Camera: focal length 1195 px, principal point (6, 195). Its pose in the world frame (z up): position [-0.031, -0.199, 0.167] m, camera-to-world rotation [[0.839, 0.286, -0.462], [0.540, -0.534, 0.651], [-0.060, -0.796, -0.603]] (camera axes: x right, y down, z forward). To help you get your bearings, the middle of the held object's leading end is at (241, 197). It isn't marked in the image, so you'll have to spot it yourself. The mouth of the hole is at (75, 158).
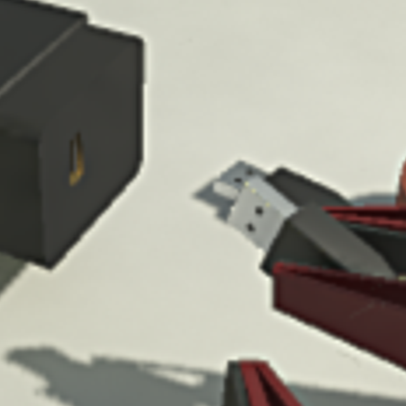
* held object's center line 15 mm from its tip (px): (295, 243)
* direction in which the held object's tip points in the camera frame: [-0.67, -0.63, 0.40]
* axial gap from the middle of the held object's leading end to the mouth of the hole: 40.3 mm
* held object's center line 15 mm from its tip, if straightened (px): (309, 218)
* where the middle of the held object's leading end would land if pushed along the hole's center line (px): (75, 146)
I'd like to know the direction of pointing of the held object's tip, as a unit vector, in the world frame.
[-0.93, 0.24, 0.29]
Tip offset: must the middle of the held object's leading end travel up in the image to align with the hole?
no
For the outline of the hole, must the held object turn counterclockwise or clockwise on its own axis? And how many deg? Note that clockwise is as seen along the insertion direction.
Unclear from this view: somewhere between 8° clockwise and 21° counterclockwise. A closer look or another angle would help.
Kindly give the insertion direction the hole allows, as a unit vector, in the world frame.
[-1.00, 0.00, 0.00]
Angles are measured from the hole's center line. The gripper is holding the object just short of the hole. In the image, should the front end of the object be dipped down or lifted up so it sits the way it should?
down
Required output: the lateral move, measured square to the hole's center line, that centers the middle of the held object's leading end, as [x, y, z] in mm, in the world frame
[0.0, -0.1, -3.2]
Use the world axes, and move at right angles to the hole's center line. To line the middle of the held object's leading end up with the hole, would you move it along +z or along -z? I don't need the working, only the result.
-z
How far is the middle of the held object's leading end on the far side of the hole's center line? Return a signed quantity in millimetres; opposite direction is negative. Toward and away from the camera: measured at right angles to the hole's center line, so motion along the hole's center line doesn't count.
-2.0
